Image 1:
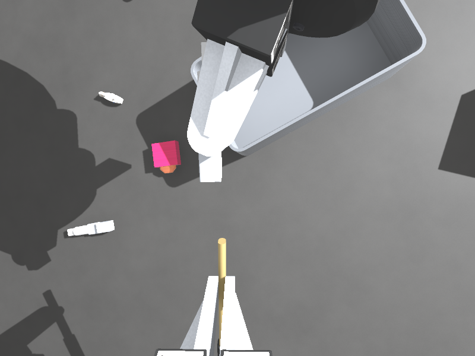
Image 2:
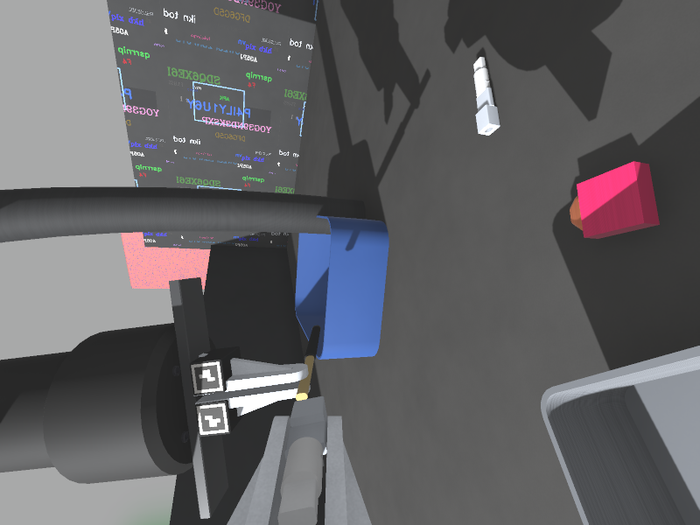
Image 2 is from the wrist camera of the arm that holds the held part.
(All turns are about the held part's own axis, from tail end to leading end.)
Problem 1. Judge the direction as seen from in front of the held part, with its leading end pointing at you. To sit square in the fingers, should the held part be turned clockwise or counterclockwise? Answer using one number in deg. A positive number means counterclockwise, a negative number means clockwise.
11
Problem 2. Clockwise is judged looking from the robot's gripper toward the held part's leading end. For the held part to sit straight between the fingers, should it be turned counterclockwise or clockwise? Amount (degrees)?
11 degrees clockwise
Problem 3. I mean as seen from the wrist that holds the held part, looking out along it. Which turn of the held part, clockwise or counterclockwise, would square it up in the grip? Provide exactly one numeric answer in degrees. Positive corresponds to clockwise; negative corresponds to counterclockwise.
11
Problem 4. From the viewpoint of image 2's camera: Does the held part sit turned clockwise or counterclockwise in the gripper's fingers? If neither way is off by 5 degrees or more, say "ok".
counterclockwise
